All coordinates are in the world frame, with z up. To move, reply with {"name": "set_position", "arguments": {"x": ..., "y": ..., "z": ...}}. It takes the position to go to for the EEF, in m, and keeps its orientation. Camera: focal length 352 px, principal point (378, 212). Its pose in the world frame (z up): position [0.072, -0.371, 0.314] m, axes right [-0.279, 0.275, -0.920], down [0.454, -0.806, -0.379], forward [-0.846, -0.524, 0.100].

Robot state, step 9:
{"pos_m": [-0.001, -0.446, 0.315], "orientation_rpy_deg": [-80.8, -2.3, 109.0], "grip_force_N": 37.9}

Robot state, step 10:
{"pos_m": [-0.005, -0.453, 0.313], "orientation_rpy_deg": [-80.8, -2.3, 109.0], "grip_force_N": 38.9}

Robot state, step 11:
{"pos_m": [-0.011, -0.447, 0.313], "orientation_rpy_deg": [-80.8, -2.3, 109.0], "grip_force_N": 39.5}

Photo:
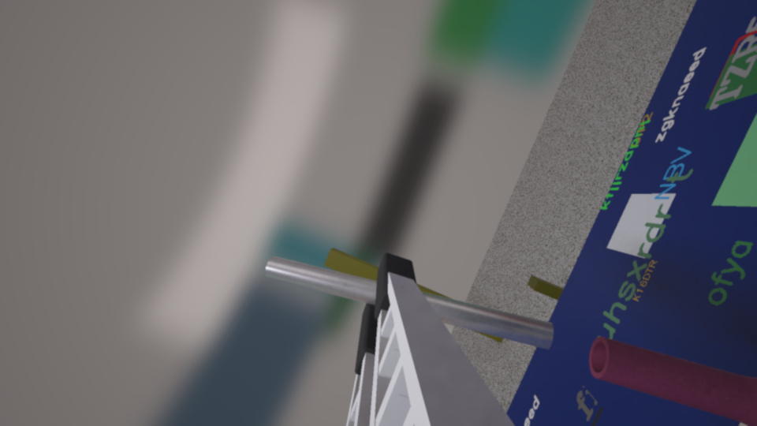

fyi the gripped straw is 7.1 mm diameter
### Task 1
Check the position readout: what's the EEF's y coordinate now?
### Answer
-0.447 m
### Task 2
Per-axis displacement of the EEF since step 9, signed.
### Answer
[-0.010, -0.001, -0.002]
